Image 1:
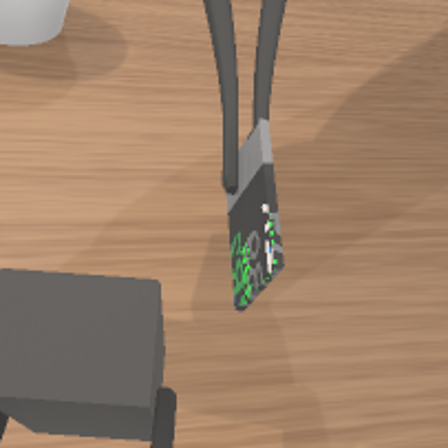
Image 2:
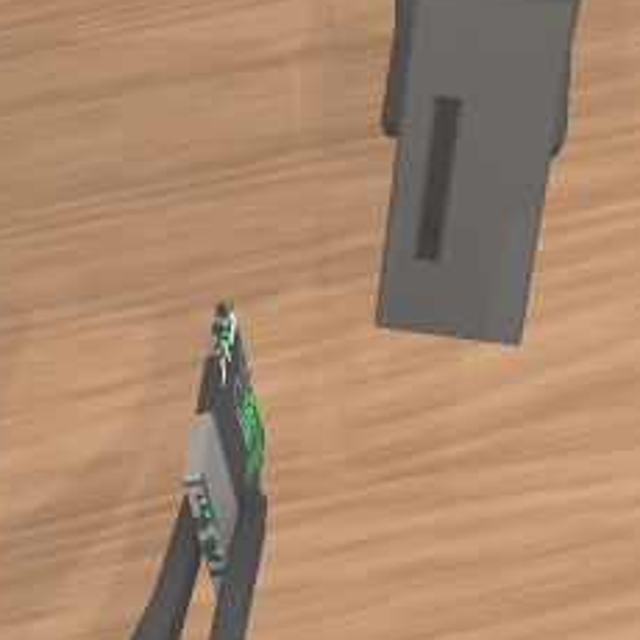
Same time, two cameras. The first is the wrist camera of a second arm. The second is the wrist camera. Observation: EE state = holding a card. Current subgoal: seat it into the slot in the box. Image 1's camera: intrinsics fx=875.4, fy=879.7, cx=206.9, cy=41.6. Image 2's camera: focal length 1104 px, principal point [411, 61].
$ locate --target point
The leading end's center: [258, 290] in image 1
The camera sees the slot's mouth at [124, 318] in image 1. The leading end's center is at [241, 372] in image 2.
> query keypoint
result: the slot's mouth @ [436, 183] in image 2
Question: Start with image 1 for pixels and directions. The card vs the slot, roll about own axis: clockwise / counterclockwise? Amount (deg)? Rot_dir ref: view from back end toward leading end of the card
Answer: counterclockwise, 14 degrees

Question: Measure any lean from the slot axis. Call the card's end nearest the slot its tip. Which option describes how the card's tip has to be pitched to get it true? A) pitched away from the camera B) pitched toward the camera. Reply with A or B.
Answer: A

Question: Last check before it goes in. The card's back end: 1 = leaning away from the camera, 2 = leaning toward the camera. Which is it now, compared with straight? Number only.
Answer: 1

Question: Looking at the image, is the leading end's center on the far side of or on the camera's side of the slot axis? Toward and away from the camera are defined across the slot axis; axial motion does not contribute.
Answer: far side

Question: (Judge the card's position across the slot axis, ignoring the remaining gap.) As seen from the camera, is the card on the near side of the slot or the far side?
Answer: far

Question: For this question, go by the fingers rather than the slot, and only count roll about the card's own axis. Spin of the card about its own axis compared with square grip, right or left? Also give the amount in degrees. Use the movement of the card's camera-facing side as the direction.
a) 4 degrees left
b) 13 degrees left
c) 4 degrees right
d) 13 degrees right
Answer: d

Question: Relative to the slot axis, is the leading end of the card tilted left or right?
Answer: right

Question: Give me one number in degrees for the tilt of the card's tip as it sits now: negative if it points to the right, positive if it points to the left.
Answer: -7°
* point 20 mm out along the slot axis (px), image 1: [137, 200]
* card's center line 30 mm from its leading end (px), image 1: [246, 154]
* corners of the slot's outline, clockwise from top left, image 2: [436, 98], [459, 101], [436, 263], [415, 260]
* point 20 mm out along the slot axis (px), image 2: [431, 243]
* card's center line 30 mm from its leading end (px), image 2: [216, 545]
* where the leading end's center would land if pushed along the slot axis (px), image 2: [258, 328]
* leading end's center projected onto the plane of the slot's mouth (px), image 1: [256, 356]

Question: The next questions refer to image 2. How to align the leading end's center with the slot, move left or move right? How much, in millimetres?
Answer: right, 20.1 mm

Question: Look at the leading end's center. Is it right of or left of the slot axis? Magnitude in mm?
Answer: left, 20.1 mm
